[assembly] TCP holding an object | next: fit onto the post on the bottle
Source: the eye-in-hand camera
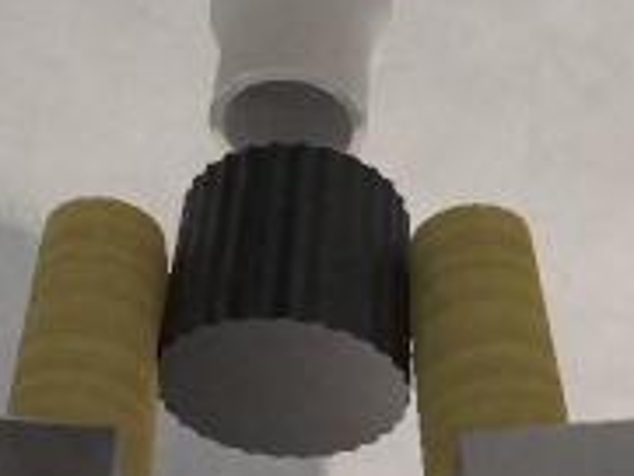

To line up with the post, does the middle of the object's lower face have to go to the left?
Yes
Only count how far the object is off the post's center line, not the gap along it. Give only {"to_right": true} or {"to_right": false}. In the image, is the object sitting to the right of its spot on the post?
{"to_right": true}
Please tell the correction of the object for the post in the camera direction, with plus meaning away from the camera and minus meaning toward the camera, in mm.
-4 mm
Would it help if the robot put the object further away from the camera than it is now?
No
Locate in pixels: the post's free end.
x=287, y=128
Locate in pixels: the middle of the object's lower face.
x=296, y=222
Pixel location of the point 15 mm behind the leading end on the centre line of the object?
x=286, y=327
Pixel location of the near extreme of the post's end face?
x=293, y=69
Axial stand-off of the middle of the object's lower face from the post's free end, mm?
11 mm
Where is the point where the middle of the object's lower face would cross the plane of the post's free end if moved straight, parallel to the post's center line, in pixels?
x=302, y=152
